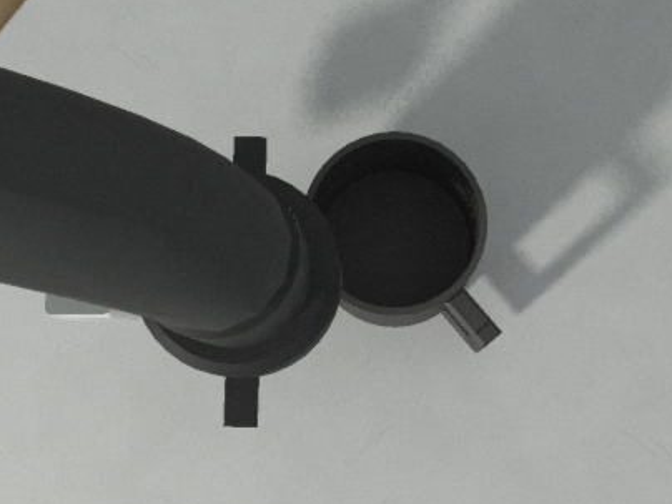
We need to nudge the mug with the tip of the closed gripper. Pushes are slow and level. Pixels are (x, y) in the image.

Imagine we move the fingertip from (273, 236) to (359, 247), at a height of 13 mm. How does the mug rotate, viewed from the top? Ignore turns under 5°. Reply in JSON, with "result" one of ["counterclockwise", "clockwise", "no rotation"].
{"result": "no rotation"}
